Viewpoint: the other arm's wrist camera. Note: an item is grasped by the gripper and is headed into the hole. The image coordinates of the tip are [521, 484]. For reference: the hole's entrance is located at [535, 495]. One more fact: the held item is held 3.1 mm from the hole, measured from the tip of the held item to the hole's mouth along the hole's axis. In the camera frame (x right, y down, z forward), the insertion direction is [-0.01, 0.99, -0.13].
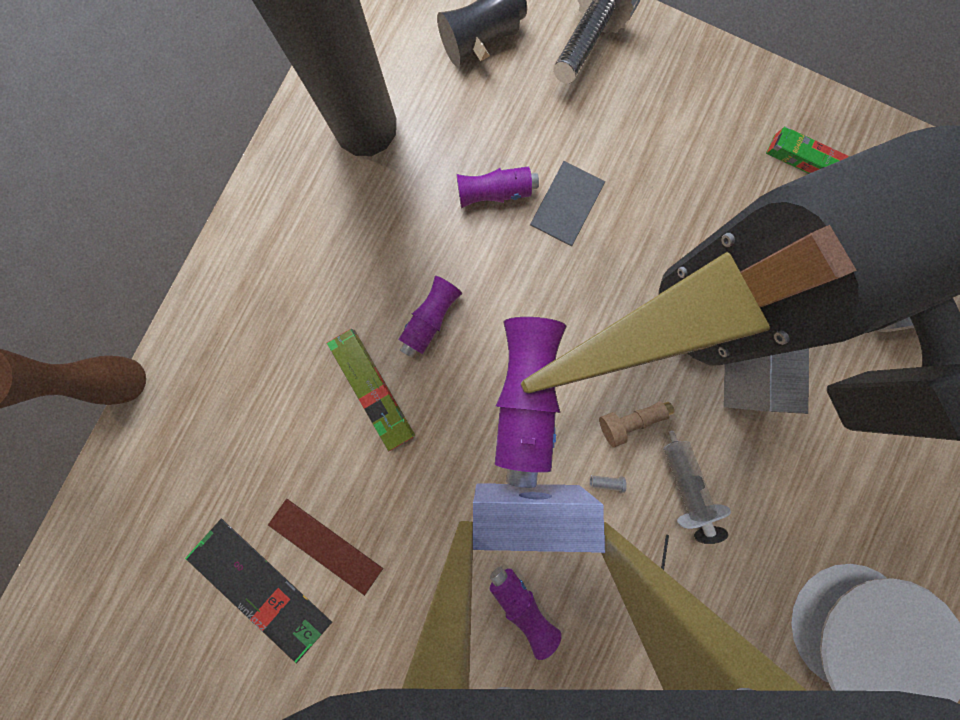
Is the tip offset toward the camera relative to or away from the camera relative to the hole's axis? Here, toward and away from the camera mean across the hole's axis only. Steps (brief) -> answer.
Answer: Tip at [521, 484], hole at [535, 495]
Gap along the axis ≈ 3.1 mm
Pushed straight in, it lands at [521, 492]
Its miss has a component of 2.4 px away from the camera
Scale that way ≈ 0.55 px/mm
Offset = 2.4 / 0.55 = 4.4 mm
So: Away
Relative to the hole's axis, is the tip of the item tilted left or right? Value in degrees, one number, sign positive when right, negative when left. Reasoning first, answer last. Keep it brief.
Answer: Tip at [521, 484]
50 mm back along its center line: [531, 359]
If it were straight, that would be at [520, 358]
The difference has a component of 11.0 px right
At about 2.46 px/mm, that's 11.0 / 2.46 = 4.5 mm
Its rear end leans asin(4.5 / 50) = 5° that way, so its tip points left
So: -5
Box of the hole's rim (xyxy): [518, 492, 552, 499]
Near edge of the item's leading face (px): [521, 487]
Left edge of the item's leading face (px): [506, 482]
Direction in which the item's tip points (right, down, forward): [-0.10, 0.99, -0.13]
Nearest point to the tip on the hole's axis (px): [535, 487]
